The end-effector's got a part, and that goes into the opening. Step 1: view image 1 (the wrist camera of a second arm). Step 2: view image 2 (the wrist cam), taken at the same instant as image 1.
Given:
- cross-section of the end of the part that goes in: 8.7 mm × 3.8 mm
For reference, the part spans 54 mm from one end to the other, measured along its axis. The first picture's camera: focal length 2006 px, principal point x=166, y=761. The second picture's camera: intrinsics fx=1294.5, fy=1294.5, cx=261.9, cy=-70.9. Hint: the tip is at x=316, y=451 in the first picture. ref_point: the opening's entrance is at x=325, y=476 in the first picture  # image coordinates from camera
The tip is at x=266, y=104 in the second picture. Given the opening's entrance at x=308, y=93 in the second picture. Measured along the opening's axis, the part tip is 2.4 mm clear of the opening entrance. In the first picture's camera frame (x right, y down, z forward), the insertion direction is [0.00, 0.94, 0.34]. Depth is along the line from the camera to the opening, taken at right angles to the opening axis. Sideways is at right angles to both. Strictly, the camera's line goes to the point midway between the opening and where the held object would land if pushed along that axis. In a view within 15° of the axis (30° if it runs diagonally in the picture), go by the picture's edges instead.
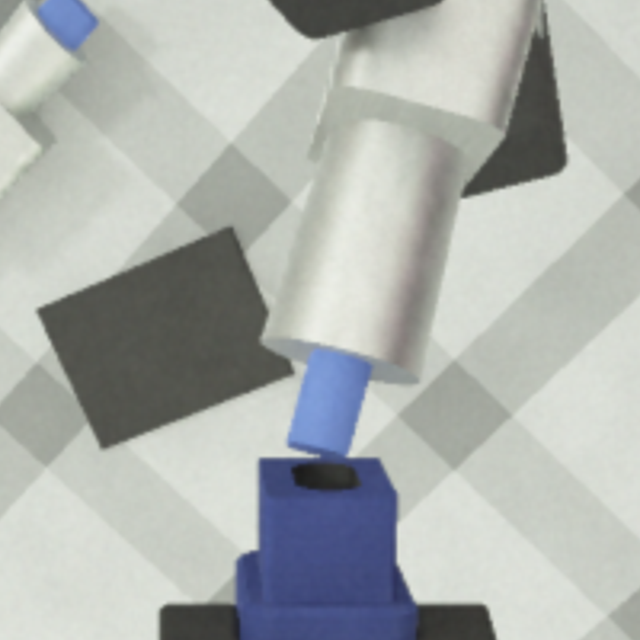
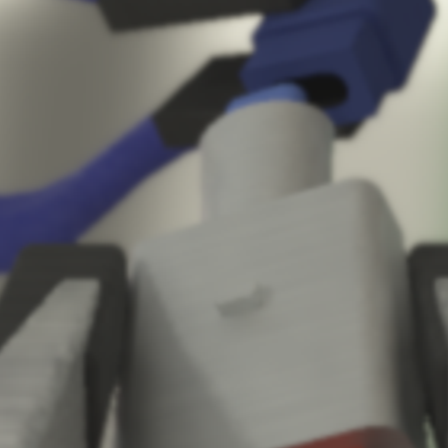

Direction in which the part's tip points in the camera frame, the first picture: [-0.26, 0.96, 0.10]
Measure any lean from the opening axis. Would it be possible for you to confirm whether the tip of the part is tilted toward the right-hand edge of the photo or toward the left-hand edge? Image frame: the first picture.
It is tilted toward the left-hand edge.
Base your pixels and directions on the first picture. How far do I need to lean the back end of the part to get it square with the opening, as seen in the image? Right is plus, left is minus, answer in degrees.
-14°
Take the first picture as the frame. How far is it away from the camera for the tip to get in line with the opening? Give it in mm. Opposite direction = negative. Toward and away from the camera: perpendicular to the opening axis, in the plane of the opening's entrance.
3.8
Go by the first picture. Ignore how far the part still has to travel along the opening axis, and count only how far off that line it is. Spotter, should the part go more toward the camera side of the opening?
No
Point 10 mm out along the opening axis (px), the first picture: x=329, y=323
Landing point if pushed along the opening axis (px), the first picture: x=315, y=488
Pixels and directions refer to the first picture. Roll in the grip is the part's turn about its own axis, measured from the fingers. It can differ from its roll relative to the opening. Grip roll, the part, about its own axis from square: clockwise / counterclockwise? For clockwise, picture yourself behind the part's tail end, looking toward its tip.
Counterclockwise
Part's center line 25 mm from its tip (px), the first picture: x=421, y=63
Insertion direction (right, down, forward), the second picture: [0.32, -0.40, 0.86]
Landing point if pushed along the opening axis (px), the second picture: x=273, y=92
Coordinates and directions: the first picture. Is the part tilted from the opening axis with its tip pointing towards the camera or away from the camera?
Towards
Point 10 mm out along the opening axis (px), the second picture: x=278, y=146
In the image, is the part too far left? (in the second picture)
Yes
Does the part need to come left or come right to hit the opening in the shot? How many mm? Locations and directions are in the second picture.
Right, 3.2 mm
